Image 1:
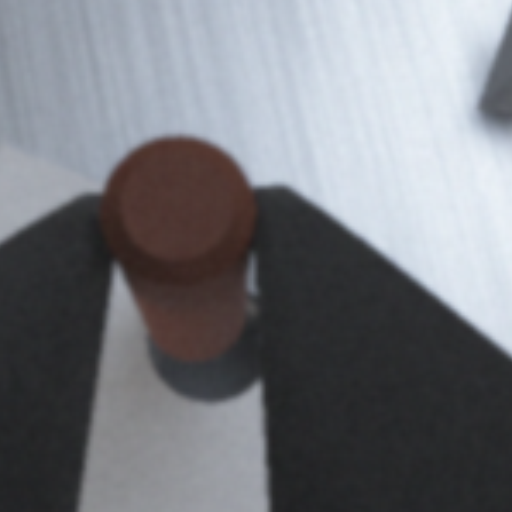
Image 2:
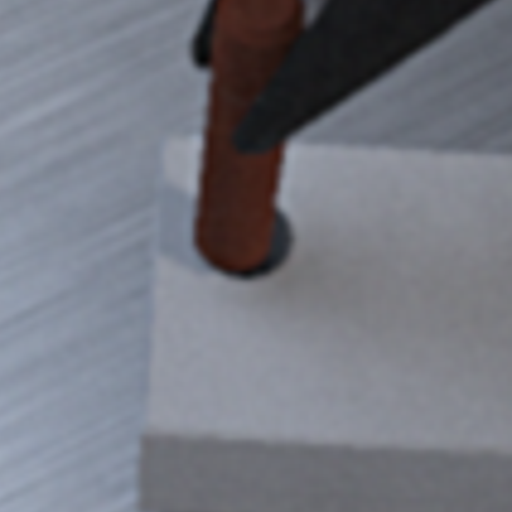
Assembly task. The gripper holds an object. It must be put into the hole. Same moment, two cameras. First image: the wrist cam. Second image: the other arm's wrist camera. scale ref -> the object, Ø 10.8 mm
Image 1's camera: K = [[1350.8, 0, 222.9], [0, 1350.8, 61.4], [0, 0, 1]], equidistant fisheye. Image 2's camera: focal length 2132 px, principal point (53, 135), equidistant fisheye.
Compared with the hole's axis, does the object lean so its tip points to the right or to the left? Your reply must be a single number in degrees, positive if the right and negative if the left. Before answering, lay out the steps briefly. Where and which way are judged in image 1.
Tip at (194, 312)
50 mm back along its center line: (178, 214)
If it were straight, that would be at (167, 190)
The difference has a component of 11.2 px to the right
At about 14.17 px/mm, that's 11.2 / 14.17 = 0.8 mm
Its back end leans asin(0.8 / 50) = 1° that way, so its tip points to the left
Answer: -1

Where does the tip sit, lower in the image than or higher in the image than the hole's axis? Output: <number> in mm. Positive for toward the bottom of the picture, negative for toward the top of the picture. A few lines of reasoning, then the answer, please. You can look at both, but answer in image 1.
Tip at (194, 312), hole at (210, 339)
Gap along the axis ≈ 2.0 mm
Pushed straight in, it lands at (195, 315)
Its miss has a component of 24.2 px toward the top of the picture
Scale that way ≈ 9.12 px/mm
Offset = 24.2 / 9.12 = 2.7 mm
Answer: -2.7

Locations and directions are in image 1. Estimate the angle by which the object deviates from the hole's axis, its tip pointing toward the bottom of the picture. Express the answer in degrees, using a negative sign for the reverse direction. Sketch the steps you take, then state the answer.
Tip at (194, 312)
50 mm back along its center line: (178, 214)
If it were straight, that would be at (167, 190)
The difference has a component of 24.2 px toward the bottom of the picture
At about 13.71 px/mm, that's 24.2 / 13.71 = 1.8 mm
Its back end leans asin(1.8 / 50) = 2° that way, so its tip points toward the top of the picture
Answer: -2

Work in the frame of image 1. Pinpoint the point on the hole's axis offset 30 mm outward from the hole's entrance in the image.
(201, 286)

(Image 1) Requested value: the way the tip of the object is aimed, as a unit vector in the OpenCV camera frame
[0.00, 0.32, 0.95]

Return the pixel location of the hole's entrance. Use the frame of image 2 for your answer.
(244, 236)

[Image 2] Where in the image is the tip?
(230, 243)

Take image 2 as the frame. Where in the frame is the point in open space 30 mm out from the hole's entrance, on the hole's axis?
(256, 115)

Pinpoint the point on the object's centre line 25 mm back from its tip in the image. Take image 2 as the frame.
(245, 139)

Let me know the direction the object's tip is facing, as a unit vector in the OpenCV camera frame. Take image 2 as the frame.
[0.00, 0.57, 0.82]

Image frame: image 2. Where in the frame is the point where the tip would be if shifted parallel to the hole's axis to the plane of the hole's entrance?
(230, 251)

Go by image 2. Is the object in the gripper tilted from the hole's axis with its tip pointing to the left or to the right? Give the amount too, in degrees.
1° left

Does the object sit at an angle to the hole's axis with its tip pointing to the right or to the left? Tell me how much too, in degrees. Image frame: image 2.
1° left
